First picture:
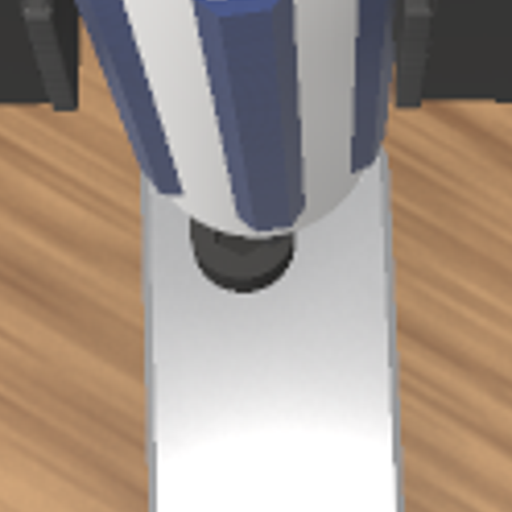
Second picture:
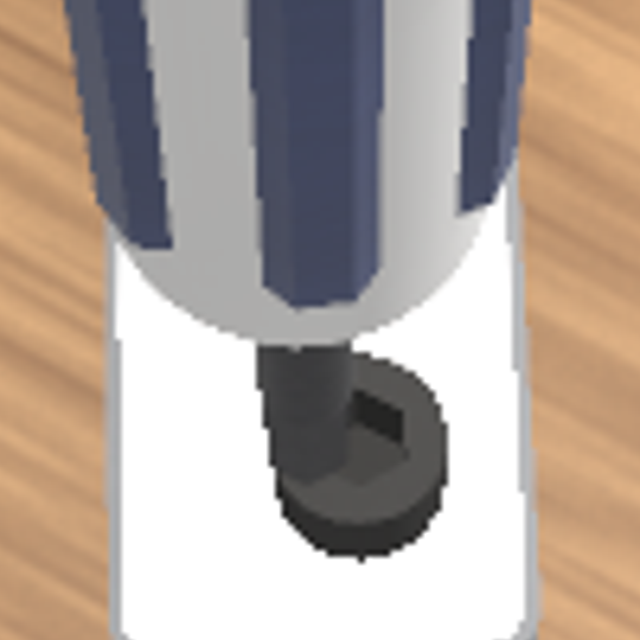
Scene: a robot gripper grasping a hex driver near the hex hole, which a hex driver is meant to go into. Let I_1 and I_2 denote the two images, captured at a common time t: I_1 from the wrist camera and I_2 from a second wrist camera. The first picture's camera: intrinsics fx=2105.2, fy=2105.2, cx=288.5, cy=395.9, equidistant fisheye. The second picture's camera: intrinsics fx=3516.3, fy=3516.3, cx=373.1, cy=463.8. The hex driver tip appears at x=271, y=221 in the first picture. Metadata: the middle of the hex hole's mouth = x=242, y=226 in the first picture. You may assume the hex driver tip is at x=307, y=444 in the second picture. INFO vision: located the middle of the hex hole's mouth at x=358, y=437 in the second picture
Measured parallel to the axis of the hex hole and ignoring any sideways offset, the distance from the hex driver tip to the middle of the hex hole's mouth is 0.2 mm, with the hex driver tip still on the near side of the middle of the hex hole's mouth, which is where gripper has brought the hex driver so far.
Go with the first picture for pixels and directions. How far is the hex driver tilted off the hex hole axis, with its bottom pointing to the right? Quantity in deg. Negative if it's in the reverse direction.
0.9
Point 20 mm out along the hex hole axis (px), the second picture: x=353, y=309
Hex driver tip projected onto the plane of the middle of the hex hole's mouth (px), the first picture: x=271, y=221
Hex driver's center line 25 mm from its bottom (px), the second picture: x=301, y=272
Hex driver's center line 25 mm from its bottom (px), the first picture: x=263, y=161
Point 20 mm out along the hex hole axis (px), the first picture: x=236, y=176
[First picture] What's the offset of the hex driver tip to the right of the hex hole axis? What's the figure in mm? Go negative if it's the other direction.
3
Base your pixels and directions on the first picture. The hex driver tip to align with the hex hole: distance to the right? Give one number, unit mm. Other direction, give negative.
-3
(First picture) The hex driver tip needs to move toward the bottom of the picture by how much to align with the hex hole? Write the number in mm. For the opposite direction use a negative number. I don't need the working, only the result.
1
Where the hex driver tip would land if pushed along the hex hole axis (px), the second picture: x=307, y=445
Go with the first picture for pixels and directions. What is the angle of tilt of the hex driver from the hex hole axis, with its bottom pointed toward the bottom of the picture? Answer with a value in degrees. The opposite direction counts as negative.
-1.1
